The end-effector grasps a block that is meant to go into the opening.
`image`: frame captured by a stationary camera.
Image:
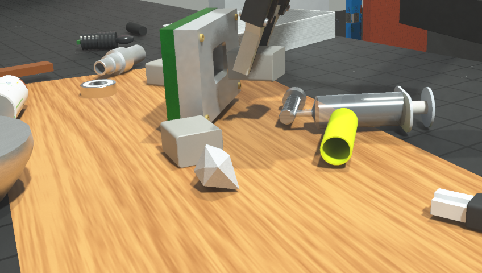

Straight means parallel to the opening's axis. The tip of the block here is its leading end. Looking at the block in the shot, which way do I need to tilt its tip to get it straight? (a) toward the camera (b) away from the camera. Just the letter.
a

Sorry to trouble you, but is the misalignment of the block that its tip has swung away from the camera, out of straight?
Yes

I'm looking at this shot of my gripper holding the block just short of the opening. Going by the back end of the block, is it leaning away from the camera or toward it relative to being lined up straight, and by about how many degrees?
Toward the camera, 7°
